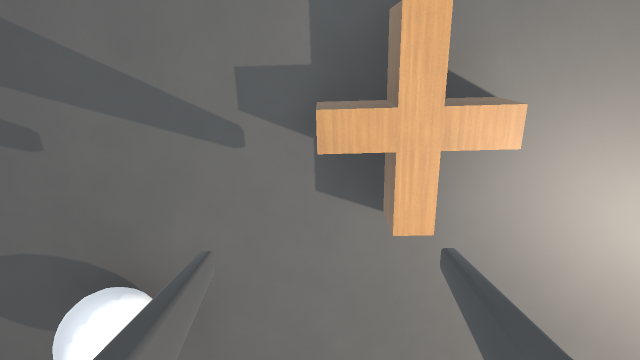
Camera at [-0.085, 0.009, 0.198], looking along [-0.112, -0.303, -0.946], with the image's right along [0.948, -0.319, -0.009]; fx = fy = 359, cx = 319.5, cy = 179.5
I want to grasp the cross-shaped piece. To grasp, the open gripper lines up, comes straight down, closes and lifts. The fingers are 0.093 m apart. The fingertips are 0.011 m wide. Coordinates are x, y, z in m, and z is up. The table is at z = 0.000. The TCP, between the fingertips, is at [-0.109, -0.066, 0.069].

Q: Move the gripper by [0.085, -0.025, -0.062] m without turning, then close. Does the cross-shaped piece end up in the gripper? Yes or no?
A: No
